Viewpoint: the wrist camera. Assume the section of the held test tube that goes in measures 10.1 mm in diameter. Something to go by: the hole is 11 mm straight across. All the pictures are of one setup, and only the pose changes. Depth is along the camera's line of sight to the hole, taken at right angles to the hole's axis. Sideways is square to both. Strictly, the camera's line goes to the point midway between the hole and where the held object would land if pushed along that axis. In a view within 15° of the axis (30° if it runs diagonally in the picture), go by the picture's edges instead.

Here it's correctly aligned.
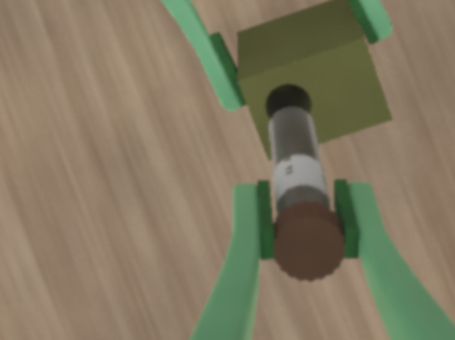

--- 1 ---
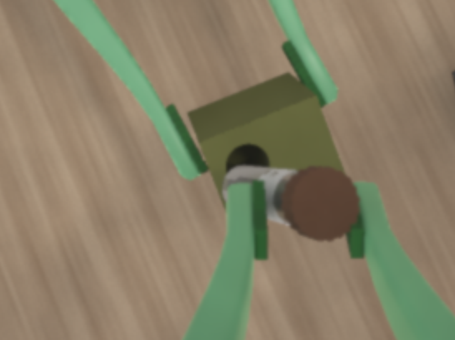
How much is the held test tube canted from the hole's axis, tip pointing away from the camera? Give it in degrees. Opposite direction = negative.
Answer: 8
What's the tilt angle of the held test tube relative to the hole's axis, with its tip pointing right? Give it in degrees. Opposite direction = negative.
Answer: -13
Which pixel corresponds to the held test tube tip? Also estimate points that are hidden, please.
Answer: x=243, y=188
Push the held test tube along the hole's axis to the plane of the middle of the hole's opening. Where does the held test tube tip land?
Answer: x=230, y=163

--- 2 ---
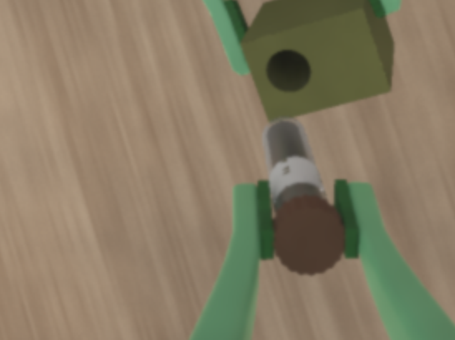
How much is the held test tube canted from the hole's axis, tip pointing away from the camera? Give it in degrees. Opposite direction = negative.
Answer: 8
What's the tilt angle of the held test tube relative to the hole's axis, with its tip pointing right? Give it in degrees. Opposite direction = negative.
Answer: -11
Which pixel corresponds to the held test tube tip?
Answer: x=283, y=136
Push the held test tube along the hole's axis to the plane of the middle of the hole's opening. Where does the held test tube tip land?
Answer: x=295, y=102

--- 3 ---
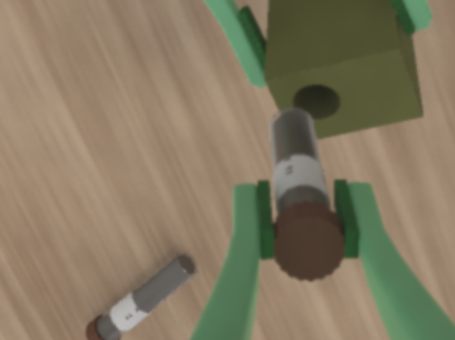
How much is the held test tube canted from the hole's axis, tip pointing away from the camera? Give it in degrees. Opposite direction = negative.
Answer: 21
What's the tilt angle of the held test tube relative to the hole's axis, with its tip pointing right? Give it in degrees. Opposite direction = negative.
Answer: -4
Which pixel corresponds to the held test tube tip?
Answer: x=291, y=125
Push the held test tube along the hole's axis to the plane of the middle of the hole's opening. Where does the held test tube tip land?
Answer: x=291, y=103

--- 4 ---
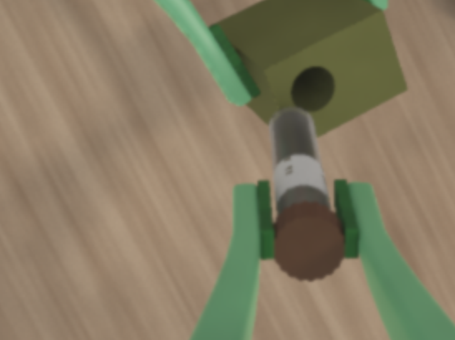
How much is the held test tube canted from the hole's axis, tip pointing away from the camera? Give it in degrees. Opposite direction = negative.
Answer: 14
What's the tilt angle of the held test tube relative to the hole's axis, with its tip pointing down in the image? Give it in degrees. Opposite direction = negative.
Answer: -15
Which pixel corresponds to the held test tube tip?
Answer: x=291, y=125
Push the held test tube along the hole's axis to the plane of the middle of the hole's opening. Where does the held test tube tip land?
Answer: x=286, y=121

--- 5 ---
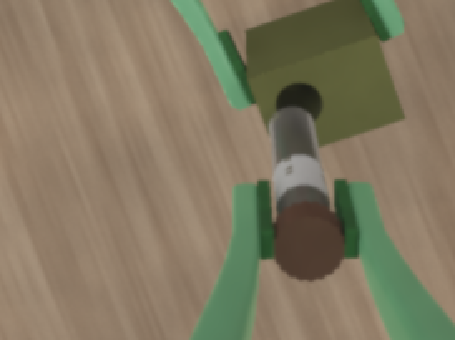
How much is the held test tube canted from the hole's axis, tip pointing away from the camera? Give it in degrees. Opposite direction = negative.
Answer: 0
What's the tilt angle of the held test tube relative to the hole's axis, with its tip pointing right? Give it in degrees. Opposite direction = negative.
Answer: 0
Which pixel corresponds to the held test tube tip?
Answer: x=291, y=125
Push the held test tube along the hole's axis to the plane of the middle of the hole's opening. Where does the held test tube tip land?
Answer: x=289, y=112

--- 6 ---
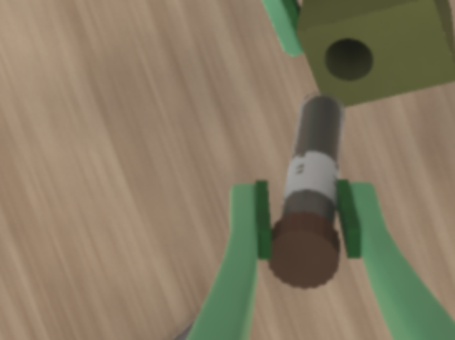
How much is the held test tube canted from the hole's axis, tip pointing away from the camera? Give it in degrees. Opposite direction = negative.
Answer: 2
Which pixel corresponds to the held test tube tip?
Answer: x=322, y=109
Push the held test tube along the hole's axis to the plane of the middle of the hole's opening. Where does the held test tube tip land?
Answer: x=324, y=89

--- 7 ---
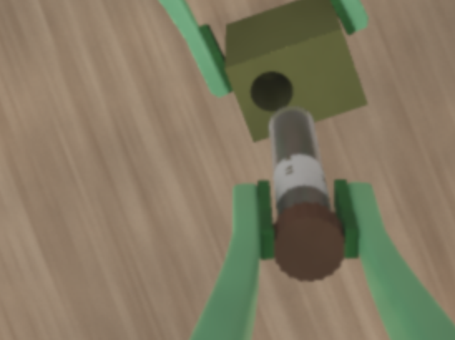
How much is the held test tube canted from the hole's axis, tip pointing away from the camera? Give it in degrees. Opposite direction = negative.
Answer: 0
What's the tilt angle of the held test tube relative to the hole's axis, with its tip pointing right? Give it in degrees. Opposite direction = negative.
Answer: 0
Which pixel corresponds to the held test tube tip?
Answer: x=291, y=124
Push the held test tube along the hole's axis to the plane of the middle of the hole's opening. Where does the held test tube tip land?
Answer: x=284, y=77
